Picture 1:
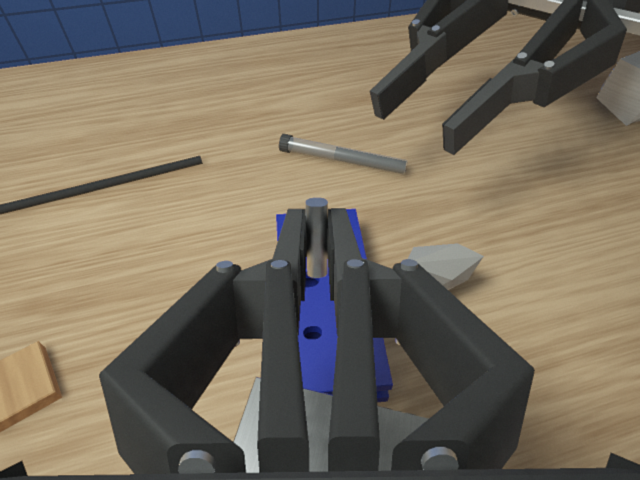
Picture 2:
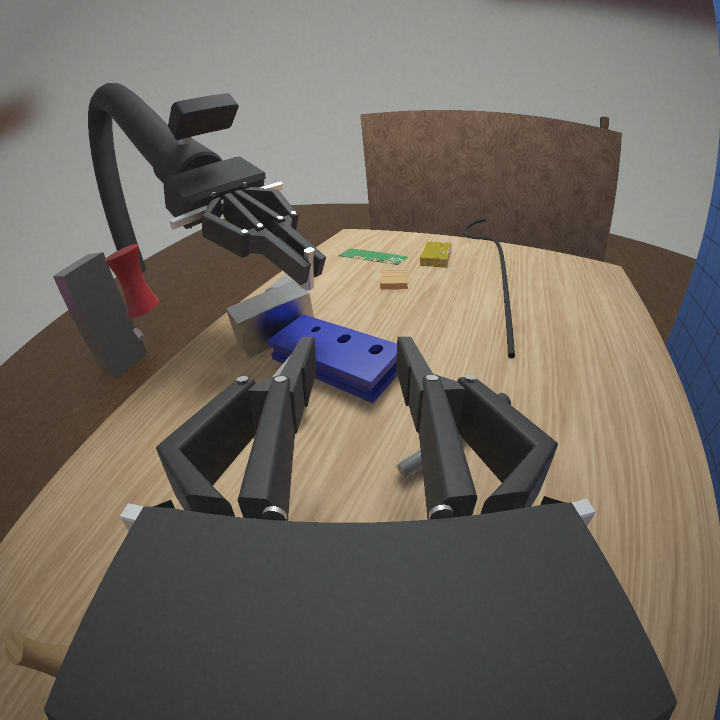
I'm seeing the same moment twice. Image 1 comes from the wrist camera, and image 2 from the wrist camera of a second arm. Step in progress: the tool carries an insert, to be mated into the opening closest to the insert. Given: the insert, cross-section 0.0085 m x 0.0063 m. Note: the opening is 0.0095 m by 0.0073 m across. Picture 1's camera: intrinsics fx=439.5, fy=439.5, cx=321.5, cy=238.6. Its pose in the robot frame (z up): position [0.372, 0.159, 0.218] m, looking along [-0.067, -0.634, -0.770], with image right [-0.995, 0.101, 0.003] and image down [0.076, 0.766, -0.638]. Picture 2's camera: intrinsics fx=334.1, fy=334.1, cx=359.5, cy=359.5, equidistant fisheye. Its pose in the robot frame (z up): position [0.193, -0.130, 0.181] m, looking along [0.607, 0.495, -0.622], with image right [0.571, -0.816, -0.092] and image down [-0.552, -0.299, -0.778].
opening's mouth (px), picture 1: [312, 332]
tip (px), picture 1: [317, 272]
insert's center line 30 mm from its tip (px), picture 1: [316, 213]
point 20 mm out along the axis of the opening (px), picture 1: [312, 311]
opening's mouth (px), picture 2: [315, 329]
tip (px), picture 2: [308, 287]
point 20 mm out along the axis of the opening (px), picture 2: [312, 310]
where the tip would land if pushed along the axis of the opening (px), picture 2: [317, 332]
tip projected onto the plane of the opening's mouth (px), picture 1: [317, 323]
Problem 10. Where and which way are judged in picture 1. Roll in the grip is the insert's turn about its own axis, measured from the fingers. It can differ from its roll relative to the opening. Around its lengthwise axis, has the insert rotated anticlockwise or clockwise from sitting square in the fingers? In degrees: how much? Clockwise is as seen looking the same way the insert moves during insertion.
0°
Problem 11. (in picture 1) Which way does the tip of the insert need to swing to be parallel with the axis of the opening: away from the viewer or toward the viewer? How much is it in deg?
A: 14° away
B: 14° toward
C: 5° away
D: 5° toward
A
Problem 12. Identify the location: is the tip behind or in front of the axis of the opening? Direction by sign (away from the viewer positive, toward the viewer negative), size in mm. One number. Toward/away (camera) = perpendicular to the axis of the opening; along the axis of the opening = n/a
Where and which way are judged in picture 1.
4.8
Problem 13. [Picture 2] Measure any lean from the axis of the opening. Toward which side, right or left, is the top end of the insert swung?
right
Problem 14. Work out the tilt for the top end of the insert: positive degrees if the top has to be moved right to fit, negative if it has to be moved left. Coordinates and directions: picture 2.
-8°
